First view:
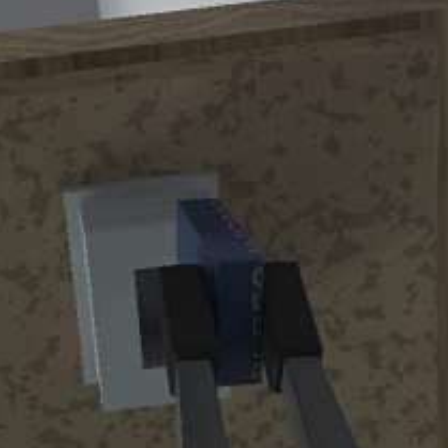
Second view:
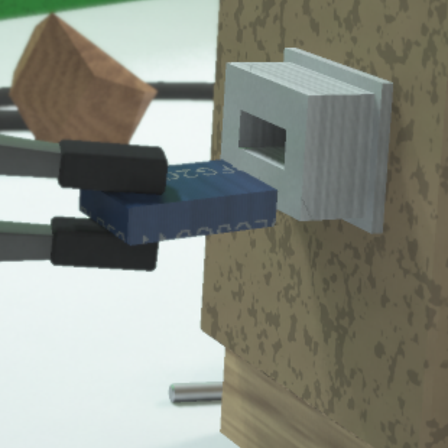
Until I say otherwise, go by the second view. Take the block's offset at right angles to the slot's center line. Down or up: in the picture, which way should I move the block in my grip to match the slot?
up
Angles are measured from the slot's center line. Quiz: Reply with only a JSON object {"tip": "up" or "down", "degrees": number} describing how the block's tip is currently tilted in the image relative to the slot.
{"tip": "up", "degrees": 4}
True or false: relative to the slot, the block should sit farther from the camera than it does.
True
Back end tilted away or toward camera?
toward
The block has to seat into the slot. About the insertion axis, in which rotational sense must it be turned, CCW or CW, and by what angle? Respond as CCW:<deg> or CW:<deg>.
CCW:5
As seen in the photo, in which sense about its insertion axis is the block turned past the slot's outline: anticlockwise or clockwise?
clockwise
